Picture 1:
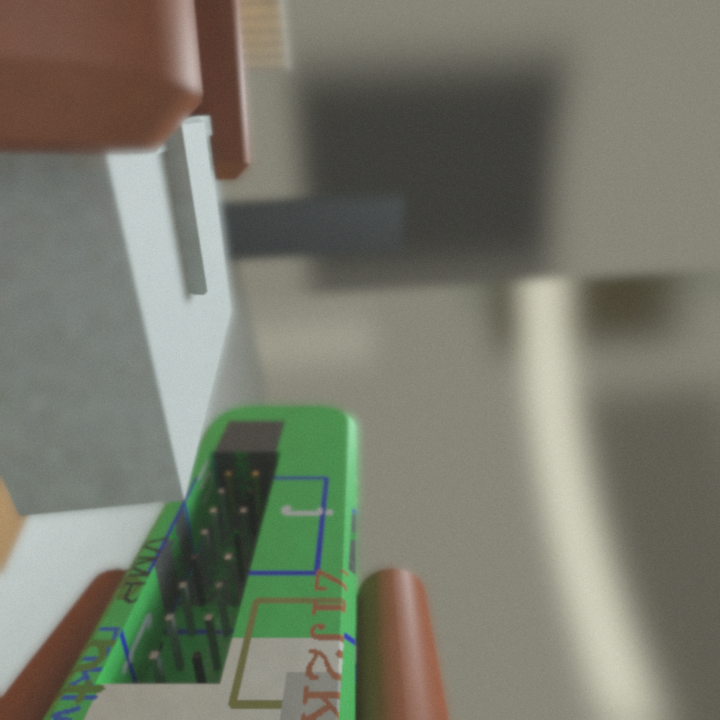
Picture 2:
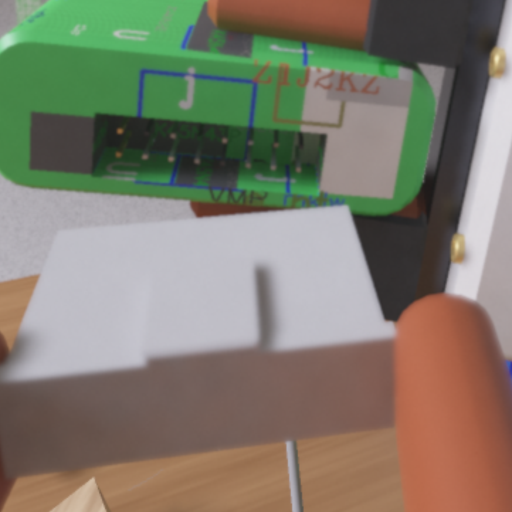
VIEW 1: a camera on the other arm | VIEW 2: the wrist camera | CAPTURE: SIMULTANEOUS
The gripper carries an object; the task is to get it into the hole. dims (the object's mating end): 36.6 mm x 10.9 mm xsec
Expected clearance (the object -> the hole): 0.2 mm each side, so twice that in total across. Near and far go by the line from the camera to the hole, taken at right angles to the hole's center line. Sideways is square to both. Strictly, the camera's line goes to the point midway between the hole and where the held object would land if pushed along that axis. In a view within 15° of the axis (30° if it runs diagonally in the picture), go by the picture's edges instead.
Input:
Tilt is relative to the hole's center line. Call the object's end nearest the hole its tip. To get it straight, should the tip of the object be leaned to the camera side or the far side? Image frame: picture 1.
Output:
Lean it 4° to the camera side.
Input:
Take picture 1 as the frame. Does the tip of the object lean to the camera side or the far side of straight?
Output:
It leans to the far side, by 4°.
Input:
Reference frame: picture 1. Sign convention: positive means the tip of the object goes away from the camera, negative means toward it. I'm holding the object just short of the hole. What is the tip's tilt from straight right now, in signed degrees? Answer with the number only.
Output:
4
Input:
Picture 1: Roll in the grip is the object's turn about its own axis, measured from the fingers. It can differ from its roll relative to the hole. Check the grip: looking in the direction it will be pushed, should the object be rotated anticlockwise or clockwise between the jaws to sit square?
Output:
It should be rotated anticlockwise between the jaws.
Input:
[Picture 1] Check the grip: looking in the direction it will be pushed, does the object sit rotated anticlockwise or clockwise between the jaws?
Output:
It sits rotated clockwise between the jaws.
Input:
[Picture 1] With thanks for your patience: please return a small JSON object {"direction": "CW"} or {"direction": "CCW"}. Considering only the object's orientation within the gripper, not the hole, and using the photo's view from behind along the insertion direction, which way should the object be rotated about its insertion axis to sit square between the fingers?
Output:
{"direction": "CCW"}
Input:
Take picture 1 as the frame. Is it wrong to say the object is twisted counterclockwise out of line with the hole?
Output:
No
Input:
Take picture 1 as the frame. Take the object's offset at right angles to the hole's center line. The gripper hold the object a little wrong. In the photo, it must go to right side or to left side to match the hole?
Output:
Right side
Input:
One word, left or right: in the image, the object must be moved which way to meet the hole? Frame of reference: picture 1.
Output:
right
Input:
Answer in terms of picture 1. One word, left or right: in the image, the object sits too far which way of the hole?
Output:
left
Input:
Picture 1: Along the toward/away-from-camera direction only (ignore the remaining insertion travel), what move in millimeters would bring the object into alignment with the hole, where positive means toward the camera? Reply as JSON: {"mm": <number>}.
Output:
{"mm": -1.2}
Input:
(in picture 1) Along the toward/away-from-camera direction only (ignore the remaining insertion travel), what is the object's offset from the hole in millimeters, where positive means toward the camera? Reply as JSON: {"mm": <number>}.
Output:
{"mm": 1.2}
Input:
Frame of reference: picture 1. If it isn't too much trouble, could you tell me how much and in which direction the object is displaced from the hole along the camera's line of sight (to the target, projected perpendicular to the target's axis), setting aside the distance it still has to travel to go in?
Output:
1.2 mm toward the camera
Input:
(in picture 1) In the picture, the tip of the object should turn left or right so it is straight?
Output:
left
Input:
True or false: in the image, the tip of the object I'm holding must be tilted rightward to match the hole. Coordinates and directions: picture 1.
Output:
False
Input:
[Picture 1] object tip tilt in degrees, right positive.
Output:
2
